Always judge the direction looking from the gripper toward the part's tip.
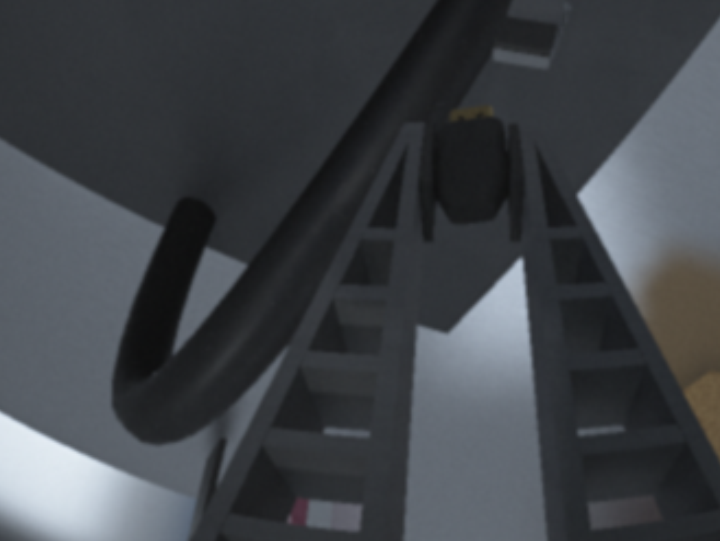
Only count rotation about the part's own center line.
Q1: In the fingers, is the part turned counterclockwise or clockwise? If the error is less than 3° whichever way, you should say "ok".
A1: counterclockwise
